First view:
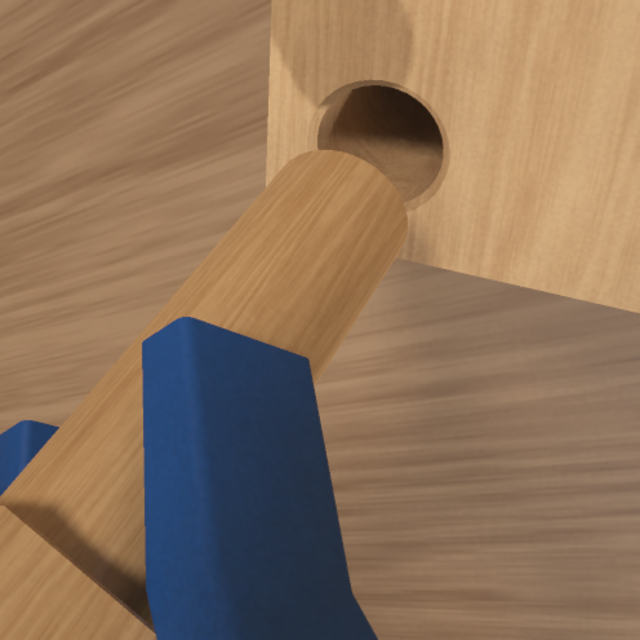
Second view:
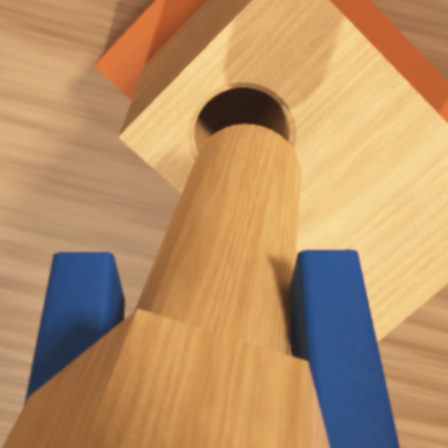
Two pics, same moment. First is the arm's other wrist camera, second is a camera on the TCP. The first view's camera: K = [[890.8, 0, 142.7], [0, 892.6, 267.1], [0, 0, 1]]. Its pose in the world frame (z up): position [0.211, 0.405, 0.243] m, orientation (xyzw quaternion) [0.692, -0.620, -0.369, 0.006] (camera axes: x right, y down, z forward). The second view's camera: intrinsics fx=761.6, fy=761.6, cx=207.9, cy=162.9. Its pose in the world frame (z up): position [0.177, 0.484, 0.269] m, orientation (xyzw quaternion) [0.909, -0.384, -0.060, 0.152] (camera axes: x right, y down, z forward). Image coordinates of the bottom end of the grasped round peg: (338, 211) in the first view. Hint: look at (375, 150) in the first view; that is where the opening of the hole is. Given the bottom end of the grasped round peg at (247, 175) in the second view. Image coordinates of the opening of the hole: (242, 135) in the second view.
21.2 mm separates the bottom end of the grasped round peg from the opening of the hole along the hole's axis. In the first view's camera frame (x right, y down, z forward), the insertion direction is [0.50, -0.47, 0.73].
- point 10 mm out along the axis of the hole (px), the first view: (356, 173)
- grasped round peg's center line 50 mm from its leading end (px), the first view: (164, 446)
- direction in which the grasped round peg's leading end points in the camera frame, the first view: [0.54, -0.58, 0.61]
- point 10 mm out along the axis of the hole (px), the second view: (244, 149)
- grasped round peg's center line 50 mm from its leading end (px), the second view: (213, 321)
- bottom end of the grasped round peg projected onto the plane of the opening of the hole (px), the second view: (241, 143)
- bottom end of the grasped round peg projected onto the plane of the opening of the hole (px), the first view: (381, 158)
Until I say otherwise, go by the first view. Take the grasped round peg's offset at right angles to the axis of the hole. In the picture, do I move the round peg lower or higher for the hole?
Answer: Move it higher in the picture.
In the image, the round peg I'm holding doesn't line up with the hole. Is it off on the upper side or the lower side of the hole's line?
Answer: lower
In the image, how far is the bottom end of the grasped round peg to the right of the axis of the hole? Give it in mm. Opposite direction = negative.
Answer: 1
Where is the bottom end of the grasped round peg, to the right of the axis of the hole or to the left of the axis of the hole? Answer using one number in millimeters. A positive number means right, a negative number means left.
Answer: 1
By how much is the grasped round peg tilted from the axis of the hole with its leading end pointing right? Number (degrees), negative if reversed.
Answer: 3
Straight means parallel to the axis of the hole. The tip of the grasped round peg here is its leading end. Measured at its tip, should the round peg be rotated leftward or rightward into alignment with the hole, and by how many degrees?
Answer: Leftward, 3°
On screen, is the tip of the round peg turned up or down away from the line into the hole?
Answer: up
